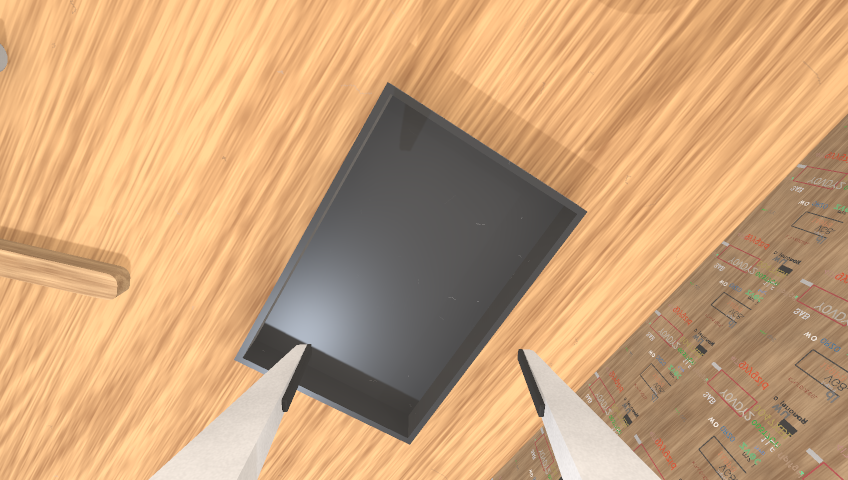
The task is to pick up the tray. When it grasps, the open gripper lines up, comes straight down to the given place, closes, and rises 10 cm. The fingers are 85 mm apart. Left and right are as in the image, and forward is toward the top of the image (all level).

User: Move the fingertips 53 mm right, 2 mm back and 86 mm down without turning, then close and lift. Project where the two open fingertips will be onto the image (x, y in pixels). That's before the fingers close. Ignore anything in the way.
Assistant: (434, 271) and (573, 274)

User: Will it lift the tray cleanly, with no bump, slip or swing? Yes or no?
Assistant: No
